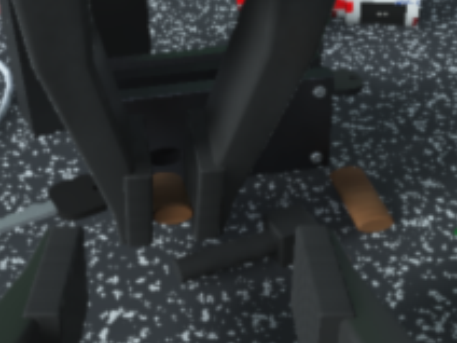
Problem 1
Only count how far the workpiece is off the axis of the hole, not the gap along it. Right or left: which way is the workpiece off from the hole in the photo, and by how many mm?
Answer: Left, 1.9 mm

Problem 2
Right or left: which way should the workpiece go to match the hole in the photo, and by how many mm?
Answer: Right, 1.9 mm

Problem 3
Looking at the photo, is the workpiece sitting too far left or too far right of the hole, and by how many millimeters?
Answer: Too far left, 1.9 mm

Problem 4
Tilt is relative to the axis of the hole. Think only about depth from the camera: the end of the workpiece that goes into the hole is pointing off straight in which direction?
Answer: Away from the camera

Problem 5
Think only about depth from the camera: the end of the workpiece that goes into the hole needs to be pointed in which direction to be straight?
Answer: Toward the camera
